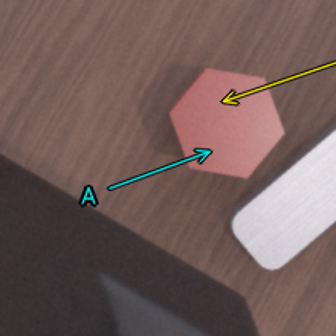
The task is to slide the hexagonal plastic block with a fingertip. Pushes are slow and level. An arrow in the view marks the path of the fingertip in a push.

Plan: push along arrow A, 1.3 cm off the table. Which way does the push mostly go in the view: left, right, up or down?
right

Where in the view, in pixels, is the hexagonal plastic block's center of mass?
(222, 120)

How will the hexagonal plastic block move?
It slides, and turns counterclockwise by about 30° (seen from above).
